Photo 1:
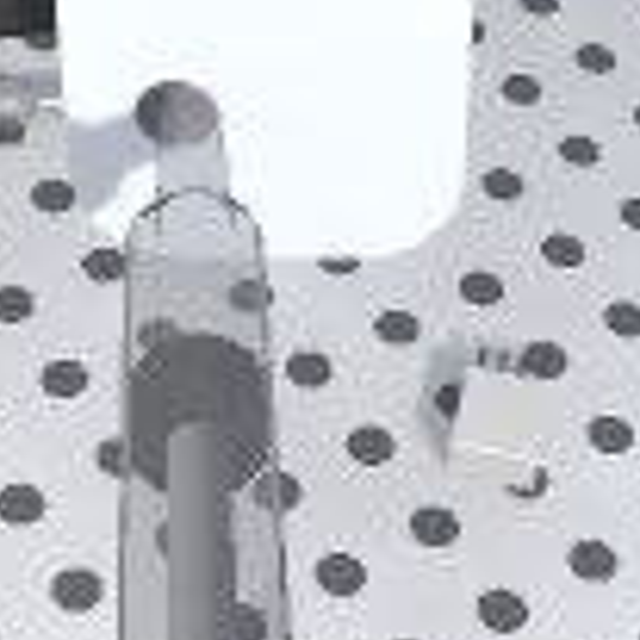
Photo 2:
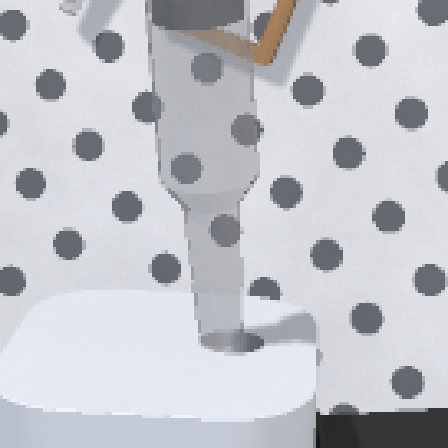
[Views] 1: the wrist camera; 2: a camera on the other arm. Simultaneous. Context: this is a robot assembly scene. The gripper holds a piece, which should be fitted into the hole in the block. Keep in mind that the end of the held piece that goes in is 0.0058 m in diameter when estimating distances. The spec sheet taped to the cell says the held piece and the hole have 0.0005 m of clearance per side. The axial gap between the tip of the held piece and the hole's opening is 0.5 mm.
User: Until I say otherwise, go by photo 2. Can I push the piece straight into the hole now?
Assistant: Not yet. Swing the piece's back end 5° right and 8° away from the camera, pivoting on its tip. Shift the piece 1 mm right. Then slide it straight in.
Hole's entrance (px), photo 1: (177,114)
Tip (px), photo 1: (191,119)
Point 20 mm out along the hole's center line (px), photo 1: (156,290)
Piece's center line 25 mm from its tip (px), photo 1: (195,306)
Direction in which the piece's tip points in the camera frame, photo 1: [-0.09, -0.49, 0.87]
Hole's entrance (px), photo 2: (232,341)
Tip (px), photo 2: (221,336)
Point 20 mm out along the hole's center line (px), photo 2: (237,153)
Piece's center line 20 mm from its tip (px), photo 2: (207,155)
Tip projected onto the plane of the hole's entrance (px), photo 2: (221,341)
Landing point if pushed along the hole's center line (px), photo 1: (191,114)
